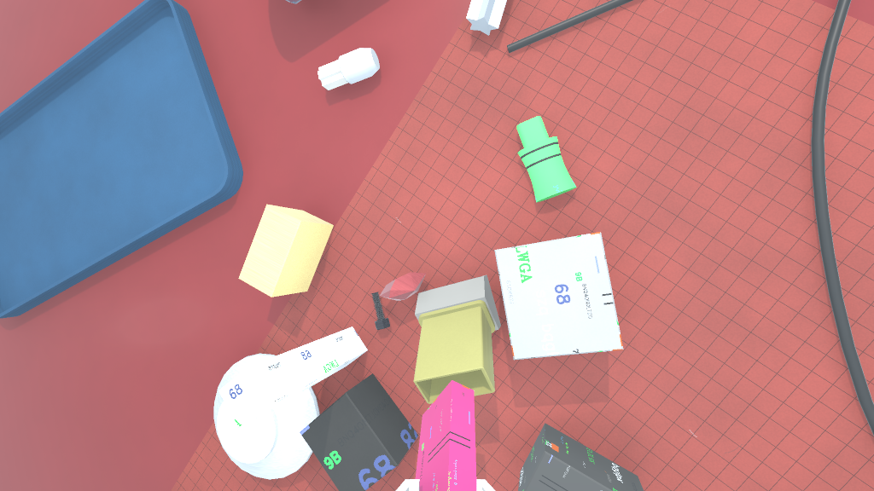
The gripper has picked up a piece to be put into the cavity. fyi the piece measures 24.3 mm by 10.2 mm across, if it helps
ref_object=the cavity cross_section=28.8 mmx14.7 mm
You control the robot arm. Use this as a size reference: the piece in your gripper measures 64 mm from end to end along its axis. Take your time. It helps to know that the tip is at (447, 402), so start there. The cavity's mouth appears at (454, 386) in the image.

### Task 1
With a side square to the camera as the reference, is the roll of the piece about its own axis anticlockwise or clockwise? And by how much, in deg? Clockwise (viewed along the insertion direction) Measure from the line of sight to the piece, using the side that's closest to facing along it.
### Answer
28 degrees clockwise
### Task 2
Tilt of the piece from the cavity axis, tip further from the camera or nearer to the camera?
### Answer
further
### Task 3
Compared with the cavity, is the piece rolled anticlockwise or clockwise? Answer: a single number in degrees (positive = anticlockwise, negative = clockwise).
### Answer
+39
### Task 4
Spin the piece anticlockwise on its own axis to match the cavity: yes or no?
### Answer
no
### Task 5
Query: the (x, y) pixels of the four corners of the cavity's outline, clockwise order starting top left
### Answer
(416, 382), (481, 369), (492, 391), (429, 402)
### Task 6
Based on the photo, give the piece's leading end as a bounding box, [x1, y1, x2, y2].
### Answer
[422, 379, 473, 423]
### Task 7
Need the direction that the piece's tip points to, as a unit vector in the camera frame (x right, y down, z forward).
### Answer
[0.06, -0.46, 0.89]
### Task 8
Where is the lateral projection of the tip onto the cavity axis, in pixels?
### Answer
(453, 402)
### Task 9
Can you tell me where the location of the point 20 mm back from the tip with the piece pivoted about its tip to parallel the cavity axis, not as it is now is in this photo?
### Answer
(444, 450)
